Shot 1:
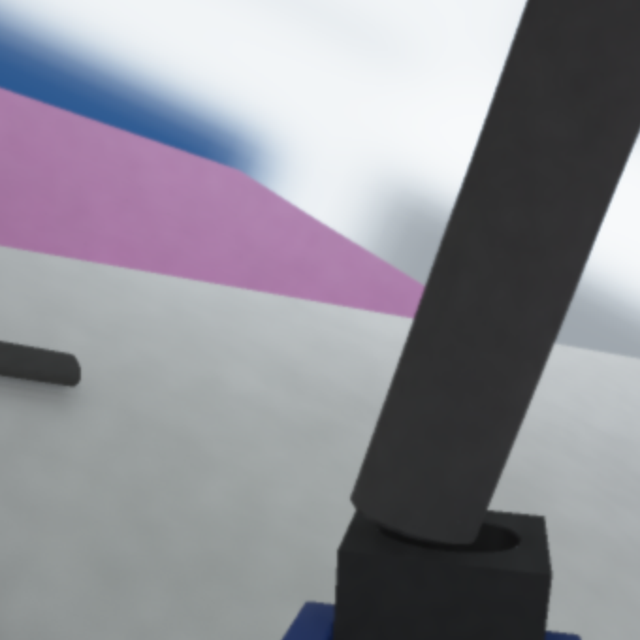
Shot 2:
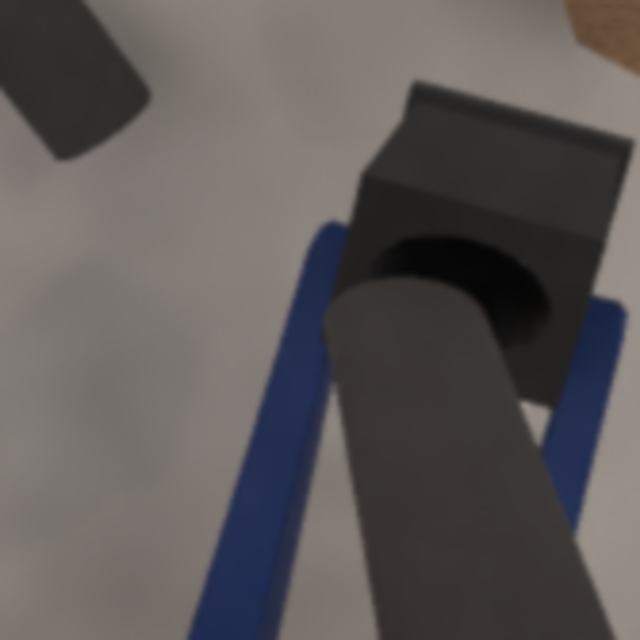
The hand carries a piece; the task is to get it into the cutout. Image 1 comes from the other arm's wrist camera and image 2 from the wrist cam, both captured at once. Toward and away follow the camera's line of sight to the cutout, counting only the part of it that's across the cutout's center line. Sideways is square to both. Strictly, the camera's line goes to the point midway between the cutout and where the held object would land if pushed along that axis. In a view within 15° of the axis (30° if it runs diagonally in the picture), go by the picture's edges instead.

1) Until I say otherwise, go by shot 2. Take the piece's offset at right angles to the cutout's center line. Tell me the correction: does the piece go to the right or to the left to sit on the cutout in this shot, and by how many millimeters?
To the right, 4.6 millimeters
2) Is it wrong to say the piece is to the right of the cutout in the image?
Yes
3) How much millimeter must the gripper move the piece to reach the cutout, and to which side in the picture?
4.6 mm to the right
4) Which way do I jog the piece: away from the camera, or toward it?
toward
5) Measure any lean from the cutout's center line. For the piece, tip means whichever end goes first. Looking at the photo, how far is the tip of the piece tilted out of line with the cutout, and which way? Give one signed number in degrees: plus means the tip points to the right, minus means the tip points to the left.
-15.2°
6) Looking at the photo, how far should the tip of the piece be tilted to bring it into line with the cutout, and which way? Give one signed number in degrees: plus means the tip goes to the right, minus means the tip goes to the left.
15.2°
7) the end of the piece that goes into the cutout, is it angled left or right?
left
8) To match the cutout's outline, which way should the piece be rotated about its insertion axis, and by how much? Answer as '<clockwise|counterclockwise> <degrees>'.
clockwise 8.1
